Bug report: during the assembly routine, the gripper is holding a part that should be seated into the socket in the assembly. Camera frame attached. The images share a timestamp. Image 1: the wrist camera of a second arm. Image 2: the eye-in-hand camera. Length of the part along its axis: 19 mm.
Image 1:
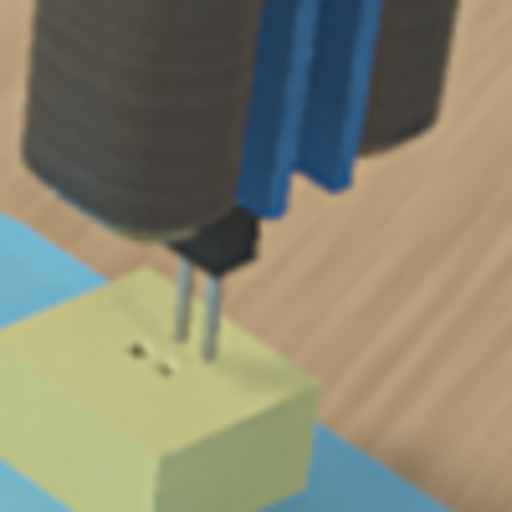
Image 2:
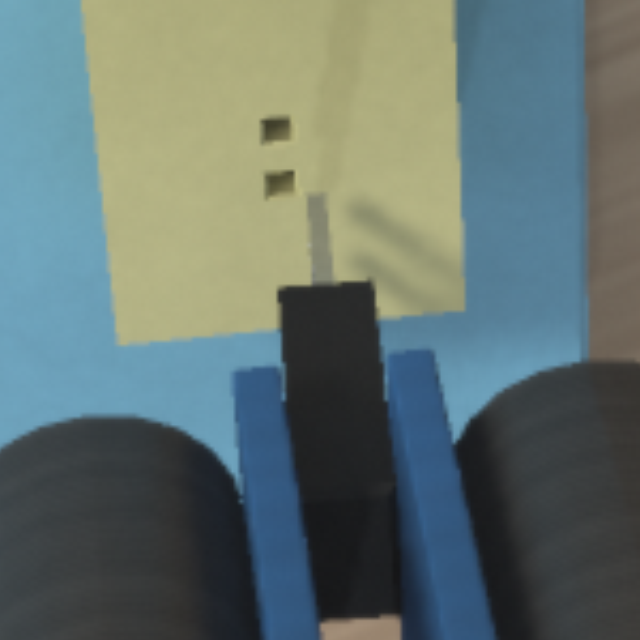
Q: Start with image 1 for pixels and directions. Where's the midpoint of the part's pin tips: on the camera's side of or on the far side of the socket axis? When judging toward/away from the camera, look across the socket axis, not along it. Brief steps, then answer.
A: Image 1: tip at (194, 349), socket at (152, 358)
Image 2: tip at (318, 227), socket at (280, 158)
Let g be the gap along the axis, d the offset away from image 1's camera, and s the offset to the right in image 1
s ≈ 2.6 mm
In image 1 it looks 0.9 mm out along the axis: 0.83 g + 0.56 d = 0.9
In image 2 it looks 2.9 mm out along the axis: 0.57 g - 0.53 d + 0.63 s = 2.9
Solving: g = 1.6 mm, d = -0.7 mm
Answer: Camera's side
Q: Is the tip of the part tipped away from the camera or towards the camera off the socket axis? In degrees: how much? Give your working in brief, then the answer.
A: If it were straight, the part would be seen about 56° from end-on
It's seen about 55° from end-on
Its rear end leans 56 - 55 = 1° towards the camera, so its tip points away from the camera
Answer: Away, 1°
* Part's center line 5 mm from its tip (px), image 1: (200, 284)
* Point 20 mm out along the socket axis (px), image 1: (183, 84)
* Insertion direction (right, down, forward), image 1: [-0.02, 0.75, 0.66]
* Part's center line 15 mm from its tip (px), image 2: (341, 476)
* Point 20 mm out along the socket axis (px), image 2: (329, 490)
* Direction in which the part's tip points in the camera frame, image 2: [-0.08, -0.54, 0.84]
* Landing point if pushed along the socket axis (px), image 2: (314, 205)
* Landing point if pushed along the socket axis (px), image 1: (191, 369)
